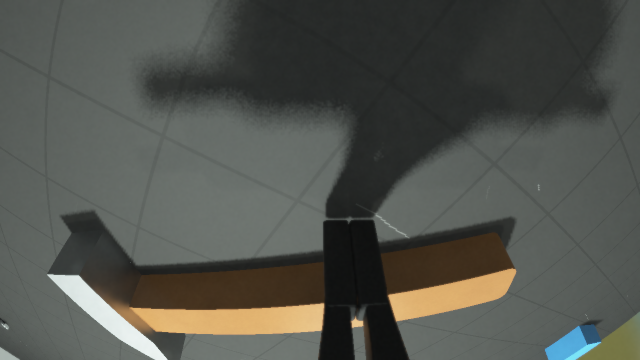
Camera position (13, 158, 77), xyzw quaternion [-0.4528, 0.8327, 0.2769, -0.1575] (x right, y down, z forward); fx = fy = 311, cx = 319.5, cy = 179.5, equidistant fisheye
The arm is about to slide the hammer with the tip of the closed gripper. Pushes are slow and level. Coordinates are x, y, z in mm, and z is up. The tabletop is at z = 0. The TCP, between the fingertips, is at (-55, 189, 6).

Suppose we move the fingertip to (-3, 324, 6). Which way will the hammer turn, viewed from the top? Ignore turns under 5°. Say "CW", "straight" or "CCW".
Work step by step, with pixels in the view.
The push goes from (348, 228) to (62, 258).
In the view, it goes mostly left.
The center of mass is at (138, 305). Projected to the push's height, it's at (141, 294).
The push's line passes above the center of mass.
Pushing left, above the center of mass, turns it counterclockwise.
Answer: CCW
